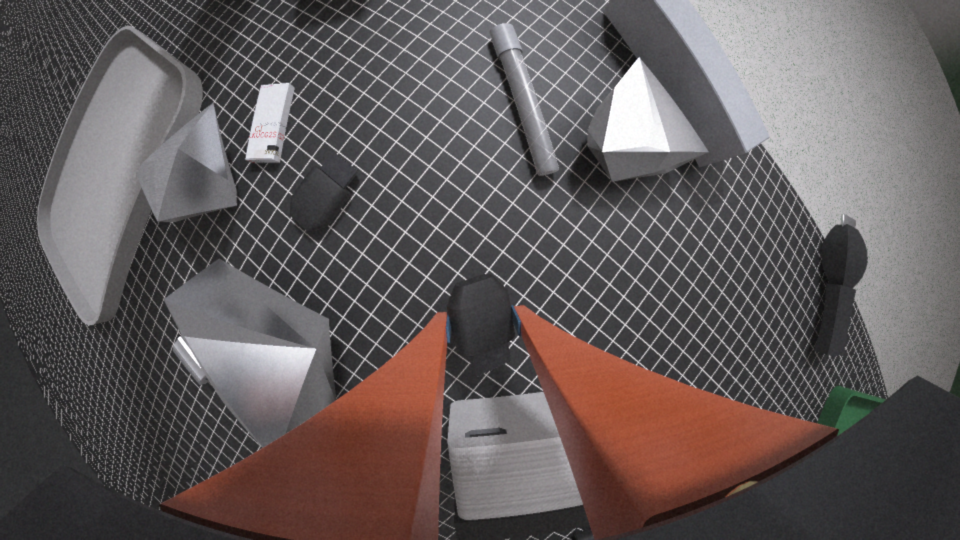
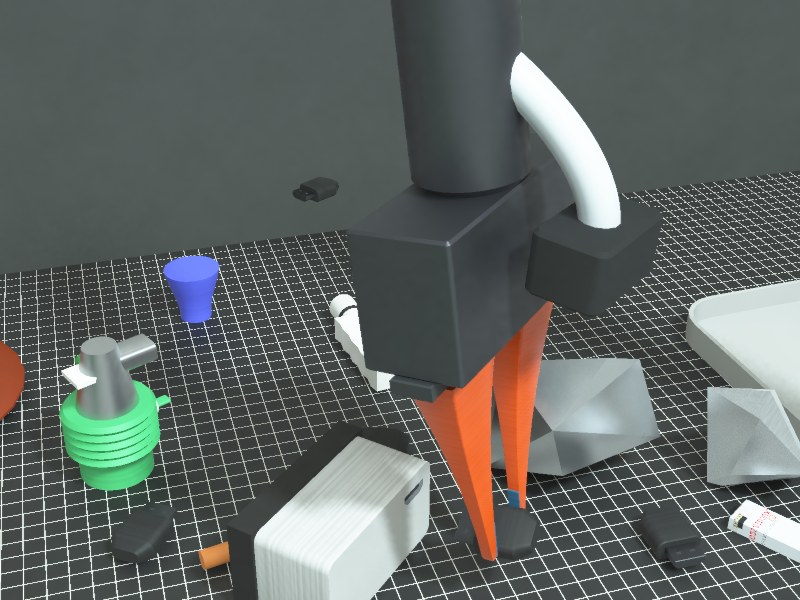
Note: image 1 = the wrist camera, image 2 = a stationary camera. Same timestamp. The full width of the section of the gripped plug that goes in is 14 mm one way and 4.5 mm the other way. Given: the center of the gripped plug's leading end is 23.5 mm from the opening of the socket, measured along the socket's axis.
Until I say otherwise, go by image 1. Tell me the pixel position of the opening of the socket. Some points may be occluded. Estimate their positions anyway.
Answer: (485,432)
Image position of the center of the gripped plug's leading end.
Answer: (490,367)
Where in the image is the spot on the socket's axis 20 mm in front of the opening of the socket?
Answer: (481,381)
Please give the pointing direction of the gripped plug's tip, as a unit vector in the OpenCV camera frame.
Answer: [0.18, 0.95, 0.25]
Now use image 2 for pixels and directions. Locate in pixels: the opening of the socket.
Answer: (413,493)
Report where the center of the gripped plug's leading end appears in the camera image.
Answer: (460,525)
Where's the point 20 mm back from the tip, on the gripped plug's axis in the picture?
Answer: (507,532)
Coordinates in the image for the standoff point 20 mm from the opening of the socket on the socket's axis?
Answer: (457,509)
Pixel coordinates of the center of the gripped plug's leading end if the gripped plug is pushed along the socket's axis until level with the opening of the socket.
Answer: (409,505)
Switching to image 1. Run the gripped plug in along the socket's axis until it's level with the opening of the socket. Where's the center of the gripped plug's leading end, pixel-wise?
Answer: (495,426)
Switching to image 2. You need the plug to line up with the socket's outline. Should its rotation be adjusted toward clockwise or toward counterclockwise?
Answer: It should be adjusted toward clockwise.
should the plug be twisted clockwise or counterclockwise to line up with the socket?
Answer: clockwise
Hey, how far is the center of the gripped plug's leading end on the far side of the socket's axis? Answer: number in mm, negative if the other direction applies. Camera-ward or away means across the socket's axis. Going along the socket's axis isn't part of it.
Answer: -0.1
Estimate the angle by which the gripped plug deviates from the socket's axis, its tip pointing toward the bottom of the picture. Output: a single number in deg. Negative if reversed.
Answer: 11.5
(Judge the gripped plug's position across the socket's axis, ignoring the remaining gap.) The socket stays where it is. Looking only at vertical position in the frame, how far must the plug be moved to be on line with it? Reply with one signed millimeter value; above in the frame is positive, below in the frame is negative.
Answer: +5.3 mm
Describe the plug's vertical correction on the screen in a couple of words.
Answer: Move it up
